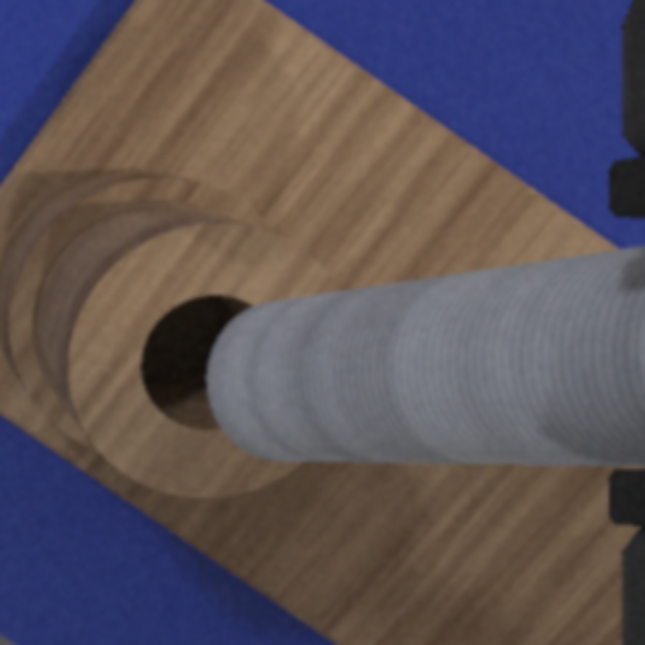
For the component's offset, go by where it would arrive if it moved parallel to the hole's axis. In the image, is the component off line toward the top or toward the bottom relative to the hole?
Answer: Toward the top
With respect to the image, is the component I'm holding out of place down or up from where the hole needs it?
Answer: up
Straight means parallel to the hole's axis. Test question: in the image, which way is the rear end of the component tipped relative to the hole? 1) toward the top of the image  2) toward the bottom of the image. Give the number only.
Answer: 1
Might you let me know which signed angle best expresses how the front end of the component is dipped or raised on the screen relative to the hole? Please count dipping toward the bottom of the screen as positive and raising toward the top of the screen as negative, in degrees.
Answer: +12.5°
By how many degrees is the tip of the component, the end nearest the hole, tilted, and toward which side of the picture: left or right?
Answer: 16.2° to the left
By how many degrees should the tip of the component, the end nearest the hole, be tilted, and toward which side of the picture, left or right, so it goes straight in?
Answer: 16.2° to the right
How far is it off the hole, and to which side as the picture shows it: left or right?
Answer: 0.9 mm to the left
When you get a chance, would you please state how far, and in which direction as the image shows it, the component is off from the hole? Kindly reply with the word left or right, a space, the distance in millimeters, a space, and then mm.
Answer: left 0.9 mm
